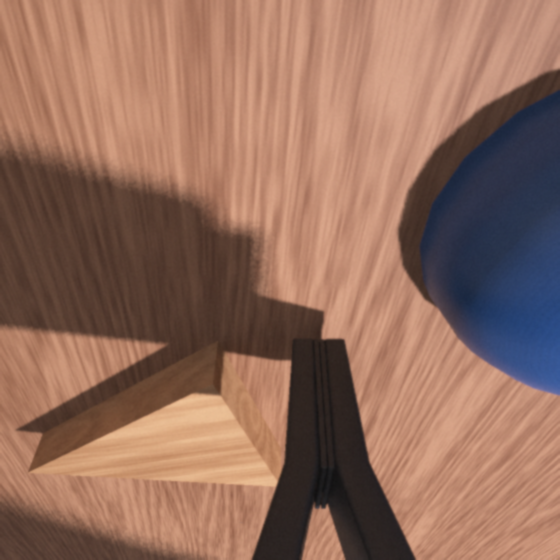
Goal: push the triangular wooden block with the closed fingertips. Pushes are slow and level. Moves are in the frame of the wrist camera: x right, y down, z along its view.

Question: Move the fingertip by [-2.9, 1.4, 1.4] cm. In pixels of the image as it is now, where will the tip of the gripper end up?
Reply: [202, 407]

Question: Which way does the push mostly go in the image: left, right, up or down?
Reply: left

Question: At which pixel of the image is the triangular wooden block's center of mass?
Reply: [175, 432]

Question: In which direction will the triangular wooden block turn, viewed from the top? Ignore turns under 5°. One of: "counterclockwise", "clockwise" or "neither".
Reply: counterclockwise

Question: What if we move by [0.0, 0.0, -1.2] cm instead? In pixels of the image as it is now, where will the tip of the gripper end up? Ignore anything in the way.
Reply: [320, 373]

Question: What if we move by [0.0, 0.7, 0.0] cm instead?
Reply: [316, 392]
